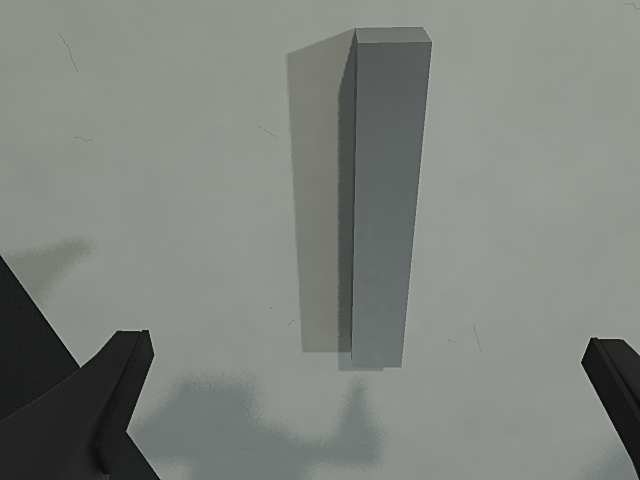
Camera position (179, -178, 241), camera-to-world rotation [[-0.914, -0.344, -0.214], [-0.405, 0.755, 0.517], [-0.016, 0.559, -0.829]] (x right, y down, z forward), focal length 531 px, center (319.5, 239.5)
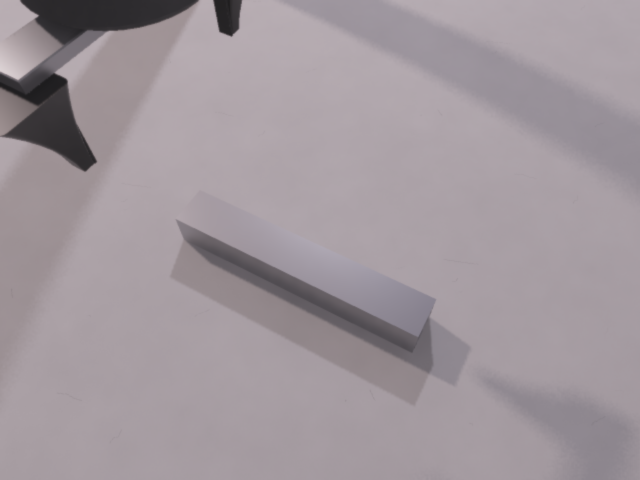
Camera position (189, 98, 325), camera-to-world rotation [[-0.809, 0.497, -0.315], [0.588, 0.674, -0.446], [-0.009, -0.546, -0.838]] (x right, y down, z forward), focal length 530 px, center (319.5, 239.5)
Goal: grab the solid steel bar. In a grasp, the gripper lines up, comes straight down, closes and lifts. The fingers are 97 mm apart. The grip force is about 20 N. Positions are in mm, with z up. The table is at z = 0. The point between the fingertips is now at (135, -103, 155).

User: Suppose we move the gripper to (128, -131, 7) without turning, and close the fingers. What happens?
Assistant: It swings in the fingers, since they grip too far from its center of mass.

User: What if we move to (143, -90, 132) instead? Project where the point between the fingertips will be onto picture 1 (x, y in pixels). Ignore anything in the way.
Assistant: (313, 305)

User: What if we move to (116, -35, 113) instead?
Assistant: (324, 397)
